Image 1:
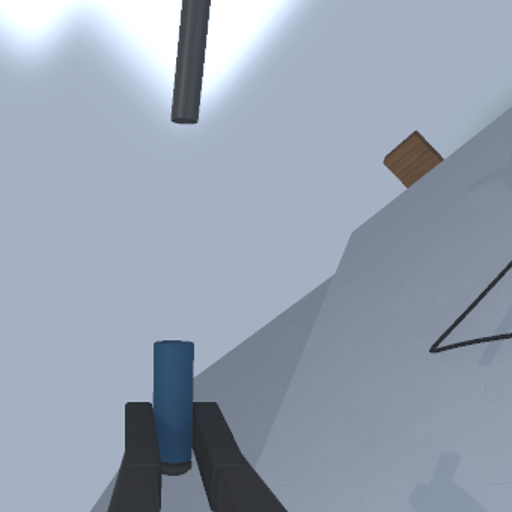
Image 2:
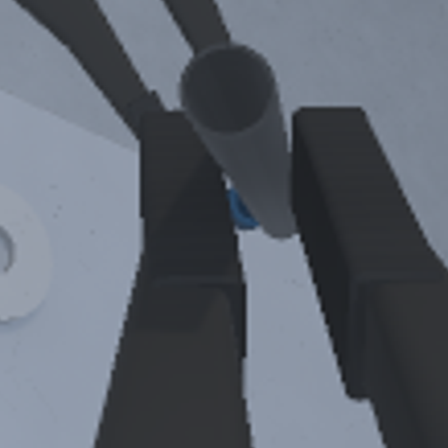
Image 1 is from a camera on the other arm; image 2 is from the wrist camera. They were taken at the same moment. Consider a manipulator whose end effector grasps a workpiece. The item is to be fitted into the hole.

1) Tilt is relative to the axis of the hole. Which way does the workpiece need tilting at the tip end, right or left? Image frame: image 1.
Right
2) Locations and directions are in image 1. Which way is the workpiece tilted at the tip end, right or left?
Left
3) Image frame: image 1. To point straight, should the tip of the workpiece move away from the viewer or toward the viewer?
toward
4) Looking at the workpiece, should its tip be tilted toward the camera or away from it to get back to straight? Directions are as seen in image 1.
toward
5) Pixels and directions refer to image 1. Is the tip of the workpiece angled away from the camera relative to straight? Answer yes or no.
yes
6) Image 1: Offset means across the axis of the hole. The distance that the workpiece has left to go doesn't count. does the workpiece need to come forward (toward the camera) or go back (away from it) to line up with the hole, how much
forward, 4.9 mm
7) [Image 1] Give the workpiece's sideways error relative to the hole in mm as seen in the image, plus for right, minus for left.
+1.9 mm
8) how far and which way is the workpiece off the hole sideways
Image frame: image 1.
1.9 mm right
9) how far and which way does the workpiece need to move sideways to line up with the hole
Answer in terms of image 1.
1.9 mm left
